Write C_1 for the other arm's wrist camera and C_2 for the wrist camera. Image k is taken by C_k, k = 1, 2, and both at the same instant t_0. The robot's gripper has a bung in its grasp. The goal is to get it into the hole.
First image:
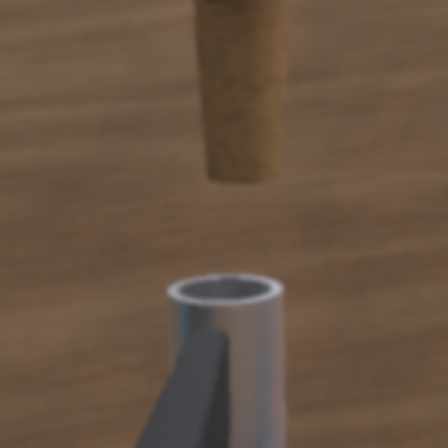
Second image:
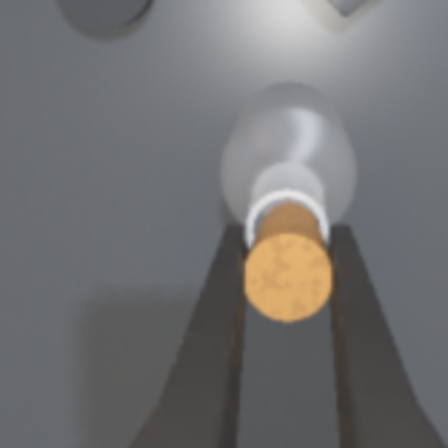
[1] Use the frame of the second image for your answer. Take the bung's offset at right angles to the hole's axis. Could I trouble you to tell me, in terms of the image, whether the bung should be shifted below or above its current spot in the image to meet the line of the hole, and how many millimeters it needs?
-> Below, 2.8 mm
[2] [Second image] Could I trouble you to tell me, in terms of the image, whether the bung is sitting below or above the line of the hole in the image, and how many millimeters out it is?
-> Above, 2.8 mm
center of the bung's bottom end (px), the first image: [244, 177]
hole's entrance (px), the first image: [224, 289]
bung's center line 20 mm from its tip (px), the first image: [241, 14]
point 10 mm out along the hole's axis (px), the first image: [222, 211]
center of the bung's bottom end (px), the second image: [290, 230]
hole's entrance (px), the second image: [286, 230]
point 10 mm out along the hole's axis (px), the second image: [286, 242]
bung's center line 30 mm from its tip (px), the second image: [288, 270]
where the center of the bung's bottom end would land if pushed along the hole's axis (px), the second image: [290, 214]
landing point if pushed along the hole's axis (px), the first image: [247, 290]
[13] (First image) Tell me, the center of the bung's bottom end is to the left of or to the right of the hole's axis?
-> right
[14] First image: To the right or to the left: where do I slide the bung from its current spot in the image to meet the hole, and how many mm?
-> To the left, 2.8 mm
